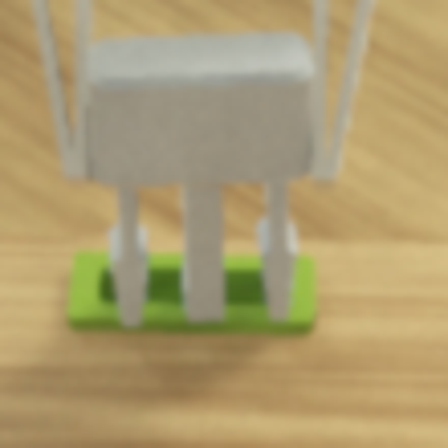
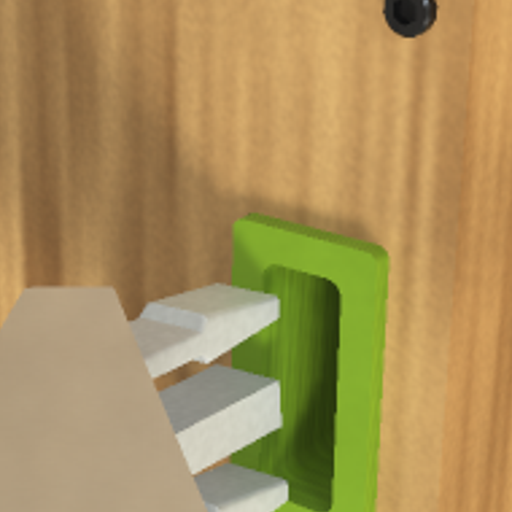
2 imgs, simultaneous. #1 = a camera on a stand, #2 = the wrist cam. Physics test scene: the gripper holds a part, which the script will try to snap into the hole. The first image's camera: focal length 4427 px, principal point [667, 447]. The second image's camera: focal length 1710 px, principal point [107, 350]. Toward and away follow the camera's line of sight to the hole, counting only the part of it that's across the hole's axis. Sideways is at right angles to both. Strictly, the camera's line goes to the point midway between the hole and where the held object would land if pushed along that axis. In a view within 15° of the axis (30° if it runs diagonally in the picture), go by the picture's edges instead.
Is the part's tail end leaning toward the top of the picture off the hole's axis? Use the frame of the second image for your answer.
Yes
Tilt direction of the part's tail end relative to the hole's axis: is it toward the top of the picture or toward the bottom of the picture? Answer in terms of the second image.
Up
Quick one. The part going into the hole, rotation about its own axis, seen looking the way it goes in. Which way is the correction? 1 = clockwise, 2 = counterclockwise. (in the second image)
1
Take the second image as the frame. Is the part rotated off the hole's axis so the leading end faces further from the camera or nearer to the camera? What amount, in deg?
2° nearer
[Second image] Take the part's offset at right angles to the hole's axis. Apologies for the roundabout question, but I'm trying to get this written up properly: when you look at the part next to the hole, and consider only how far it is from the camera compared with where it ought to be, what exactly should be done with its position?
Move it closer to the camera
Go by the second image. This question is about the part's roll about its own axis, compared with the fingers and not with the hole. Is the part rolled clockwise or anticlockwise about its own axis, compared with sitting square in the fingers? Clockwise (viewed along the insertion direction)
Anticlockwise
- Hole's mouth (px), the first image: [193, 286]
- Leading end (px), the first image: [203, 305]
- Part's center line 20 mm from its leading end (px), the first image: [201, 176]
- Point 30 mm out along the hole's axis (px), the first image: [192, 86]
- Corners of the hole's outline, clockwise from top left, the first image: [99, 266], [288, 269], [287, 306], [96, 302]
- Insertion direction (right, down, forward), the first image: [-0.06, 0.81, 0.58]
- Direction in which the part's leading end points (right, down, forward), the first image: [-0.05, 0.78, 0.62]
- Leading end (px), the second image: [251, 393]
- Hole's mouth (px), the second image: [298, 391]
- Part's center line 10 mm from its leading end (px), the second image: [183, 428]
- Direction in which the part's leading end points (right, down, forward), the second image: [0.68, -0.31, 0.66]
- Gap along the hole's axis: 0 mm
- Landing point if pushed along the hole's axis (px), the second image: [254, 391]
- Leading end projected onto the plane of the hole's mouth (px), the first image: [203, 308]
